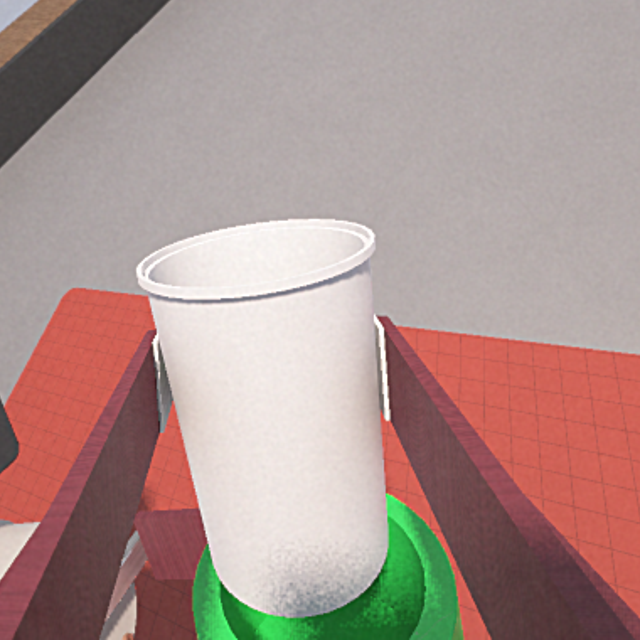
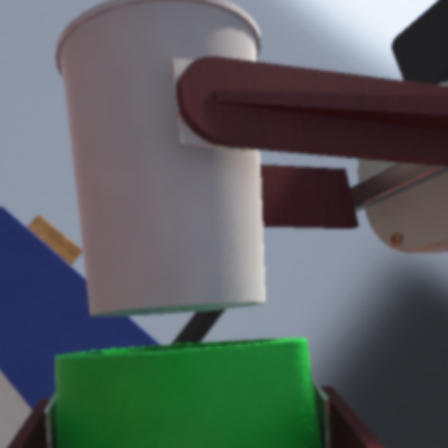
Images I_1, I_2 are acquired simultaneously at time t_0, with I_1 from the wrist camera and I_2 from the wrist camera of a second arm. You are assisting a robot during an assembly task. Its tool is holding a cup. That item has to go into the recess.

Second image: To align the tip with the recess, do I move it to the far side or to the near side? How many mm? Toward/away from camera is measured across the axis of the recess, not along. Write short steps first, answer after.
The second image: tip at (177, 309), recess at (180, 346)
The first image: tip at (297, 529), recess at (319, 569)
Let g be the gap along the axis, d the offset away from the second image's camera, and s the offset to the right in the second image
s ≈ 0.1 mm
In the second image it looks 9.2 mm out along the axis: 1.0 g + 0.03 d = 9.2
In the first image it looks -3.9 mm across the axis (right is positive): 0.91 d - 0.41 s = -3.9
Solving: g = 9.3 mm, d = -4.2 mm
So: 4.2 mm to the far side
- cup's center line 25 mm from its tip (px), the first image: (283, 434)
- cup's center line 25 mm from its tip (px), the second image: (170, 216)
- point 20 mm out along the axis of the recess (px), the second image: (174, 270)
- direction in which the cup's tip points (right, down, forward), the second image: [0.07, 0.97, -0.24]
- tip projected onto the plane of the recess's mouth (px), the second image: (180, 346)
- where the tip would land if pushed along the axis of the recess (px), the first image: (303, 565)
